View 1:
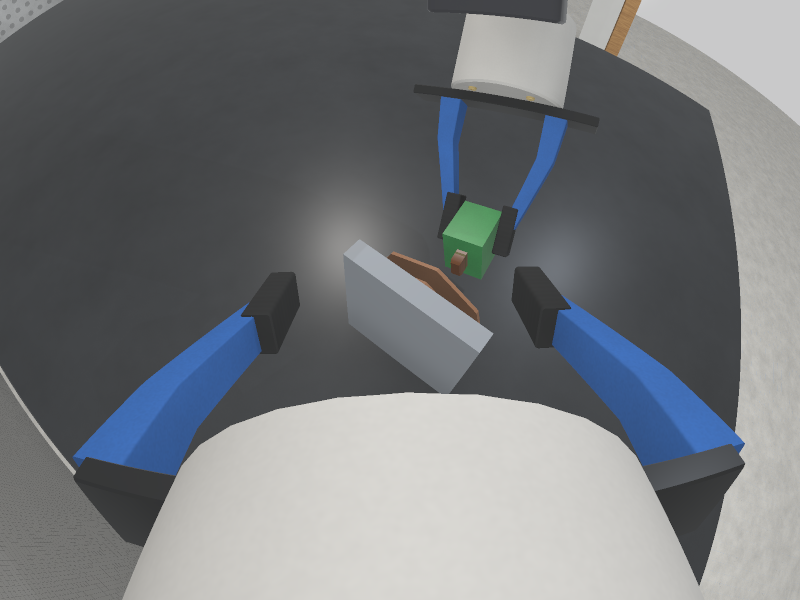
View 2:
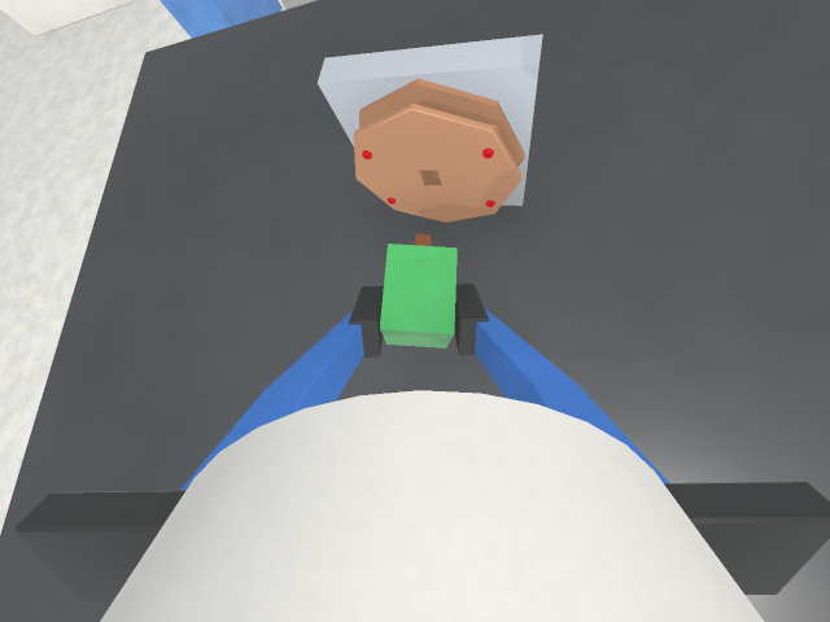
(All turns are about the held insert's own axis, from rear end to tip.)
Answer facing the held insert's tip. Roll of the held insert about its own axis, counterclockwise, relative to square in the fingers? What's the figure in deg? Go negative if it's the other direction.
1.1
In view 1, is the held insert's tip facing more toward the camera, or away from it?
Toward
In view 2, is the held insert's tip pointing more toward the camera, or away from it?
Away
